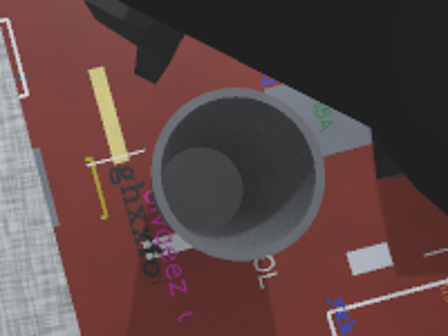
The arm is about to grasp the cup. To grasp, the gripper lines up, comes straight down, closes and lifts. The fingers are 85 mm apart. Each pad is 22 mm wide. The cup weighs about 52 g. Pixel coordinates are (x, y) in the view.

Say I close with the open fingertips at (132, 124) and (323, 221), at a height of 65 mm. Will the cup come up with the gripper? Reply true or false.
true
